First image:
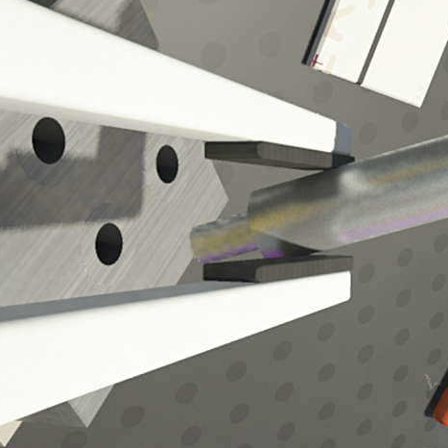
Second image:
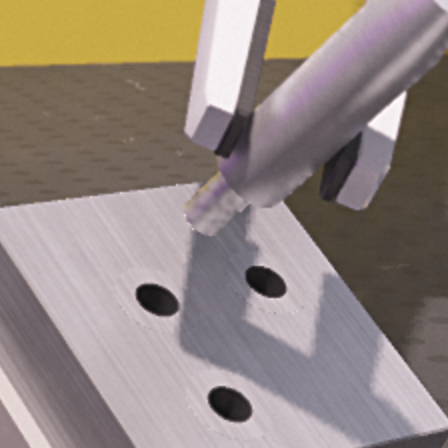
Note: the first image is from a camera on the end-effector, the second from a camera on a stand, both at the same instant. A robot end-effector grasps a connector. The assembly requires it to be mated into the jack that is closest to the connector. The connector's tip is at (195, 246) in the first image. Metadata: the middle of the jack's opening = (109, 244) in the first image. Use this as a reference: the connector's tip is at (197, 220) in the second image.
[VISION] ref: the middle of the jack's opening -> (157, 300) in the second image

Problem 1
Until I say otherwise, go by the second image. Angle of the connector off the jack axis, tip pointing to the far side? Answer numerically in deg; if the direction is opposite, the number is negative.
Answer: 2

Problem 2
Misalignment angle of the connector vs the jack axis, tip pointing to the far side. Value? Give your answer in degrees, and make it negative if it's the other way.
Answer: 2

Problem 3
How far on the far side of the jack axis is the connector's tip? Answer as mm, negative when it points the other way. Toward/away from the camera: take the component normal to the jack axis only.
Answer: 0.1

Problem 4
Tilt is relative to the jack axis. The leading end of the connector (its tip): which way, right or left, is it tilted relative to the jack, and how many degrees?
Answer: Left, 16°

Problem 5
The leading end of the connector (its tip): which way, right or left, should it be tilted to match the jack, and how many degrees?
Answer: Right, 16°
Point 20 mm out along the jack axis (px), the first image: (230, 247)
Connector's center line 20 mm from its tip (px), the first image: (325, 210)
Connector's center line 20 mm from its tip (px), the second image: (295, 130)
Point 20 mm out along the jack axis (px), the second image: (214, 189)
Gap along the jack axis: 14.4 mm
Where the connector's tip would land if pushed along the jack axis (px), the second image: (157, 299)
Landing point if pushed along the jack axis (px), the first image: (108, 244)
